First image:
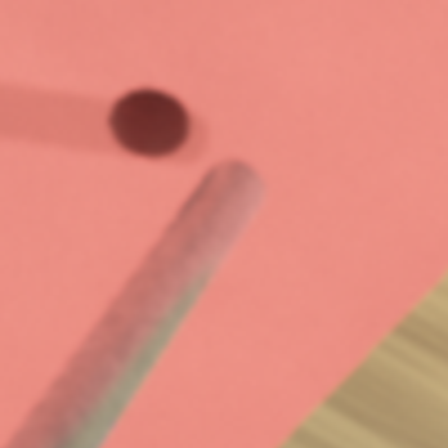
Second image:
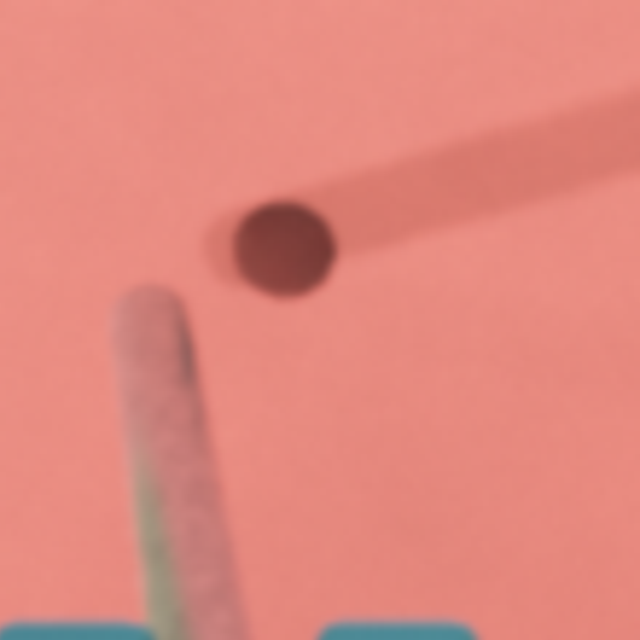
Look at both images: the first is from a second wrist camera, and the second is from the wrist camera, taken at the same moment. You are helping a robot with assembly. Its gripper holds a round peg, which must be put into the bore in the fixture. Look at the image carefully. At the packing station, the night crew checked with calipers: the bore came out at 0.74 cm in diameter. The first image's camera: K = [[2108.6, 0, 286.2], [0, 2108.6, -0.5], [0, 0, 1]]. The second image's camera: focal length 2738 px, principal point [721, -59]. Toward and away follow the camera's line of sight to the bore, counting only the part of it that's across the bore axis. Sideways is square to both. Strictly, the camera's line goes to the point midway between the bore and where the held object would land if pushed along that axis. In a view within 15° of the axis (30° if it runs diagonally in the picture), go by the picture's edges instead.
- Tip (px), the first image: [235, 188]
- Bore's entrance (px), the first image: [149, 123]
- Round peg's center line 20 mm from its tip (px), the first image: [157, 298]
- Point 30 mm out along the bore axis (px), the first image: [104, 333]
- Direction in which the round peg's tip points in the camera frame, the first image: [0.28, -0.34, 0.90]
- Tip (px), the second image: [149, 322]
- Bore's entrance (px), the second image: [284, 250]
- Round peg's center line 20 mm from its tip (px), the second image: [169, 451]
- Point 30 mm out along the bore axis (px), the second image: [206, 431]
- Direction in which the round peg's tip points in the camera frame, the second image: [-0.26, -0.26, 0.93]
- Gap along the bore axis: 7.7 mm
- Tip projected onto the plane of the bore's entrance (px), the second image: [171, 280]
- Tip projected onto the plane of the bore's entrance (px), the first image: [242, 139]
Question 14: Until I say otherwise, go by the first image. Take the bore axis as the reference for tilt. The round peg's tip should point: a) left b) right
a
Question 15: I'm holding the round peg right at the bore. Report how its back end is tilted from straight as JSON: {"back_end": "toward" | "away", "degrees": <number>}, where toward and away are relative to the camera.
{"back_end": "toward", "degrees": 5}
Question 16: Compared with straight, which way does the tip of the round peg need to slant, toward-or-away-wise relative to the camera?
Toward the camera
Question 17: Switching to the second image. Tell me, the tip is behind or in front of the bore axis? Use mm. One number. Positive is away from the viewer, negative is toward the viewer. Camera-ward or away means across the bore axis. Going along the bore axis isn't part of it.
+5.5
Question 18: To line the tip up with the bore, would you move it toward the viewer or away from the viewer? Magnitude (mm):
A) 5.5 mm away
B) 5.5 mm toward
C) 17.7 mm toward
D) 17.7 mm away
B
